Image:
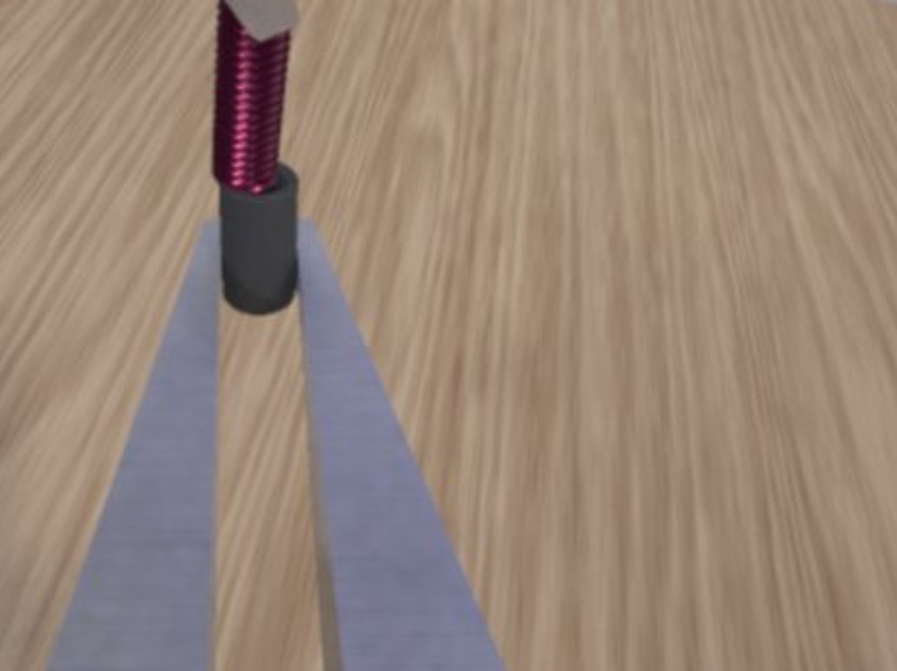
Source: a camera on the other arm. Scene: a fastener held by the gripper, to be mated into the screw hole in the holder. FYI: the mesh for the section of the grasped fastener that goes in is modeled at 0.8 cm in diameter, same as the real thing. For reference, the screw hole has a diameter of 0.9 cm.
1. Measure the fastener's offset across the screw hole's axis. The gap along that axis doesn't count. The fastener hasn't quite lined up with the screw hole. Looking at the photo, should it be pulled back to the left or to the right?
It should be pulled back to the right.
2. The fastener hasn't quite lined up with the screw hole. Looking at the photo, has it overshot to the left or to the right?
It has overshot to the left.
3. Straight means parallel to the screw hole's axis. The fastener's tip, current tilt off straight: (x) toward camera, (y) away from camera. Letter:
y
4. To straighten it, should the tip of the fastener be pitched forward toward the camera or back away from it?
The tip should be pitched forward toward the camera.
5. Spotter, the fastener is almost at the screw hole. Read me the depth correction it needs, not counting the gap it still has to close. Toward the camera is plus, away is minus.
-33.2 mm
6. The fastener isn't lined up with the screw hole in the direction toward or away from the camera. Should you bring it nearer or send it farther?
Farther
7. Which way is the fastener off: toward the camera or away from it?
Toward the camera, 33.2 mm.
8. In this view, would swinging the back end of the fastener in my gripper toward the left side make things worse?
No
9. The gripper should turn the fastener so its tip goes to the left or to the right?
So the tip goes to the right.
